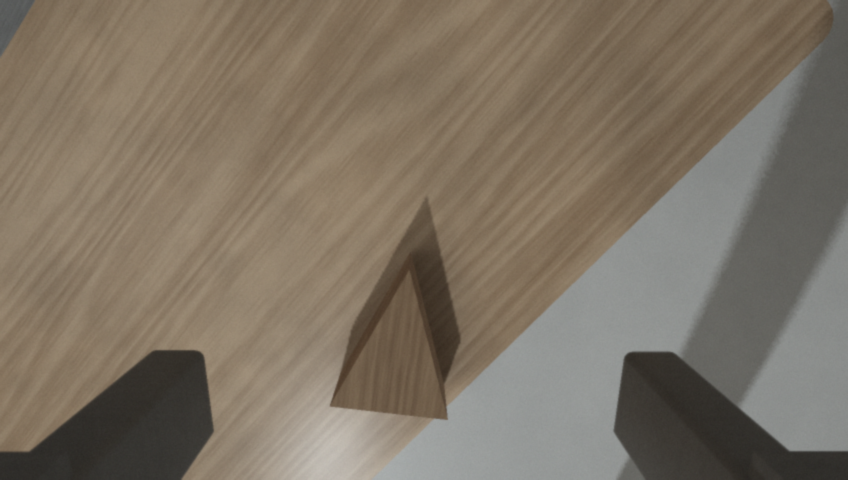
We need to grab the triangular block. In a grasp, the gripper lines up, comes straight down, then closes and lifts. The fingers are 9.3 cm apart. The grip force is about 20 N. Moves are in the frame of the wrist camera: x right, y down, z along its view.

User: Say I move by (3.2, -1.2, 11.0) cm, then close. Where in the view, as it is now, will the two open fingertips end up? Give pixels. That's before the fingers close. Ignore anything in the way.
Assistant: (390, 285) and (579, 287)

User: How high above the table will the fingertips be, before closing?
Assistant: 1.8 cm

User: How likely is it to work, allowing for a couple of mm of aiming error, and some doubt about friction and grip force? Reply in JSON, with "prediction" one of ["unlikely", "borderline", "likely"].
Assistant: {"prediction": "borderline"}

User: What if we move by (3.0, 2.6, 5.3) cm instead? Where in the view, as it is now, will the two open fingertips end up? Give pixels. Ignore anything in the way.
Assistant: (371, 409) and (632, 409)

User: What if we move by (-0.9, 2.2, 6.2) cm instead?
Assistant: (270, 390) and (516, 391)
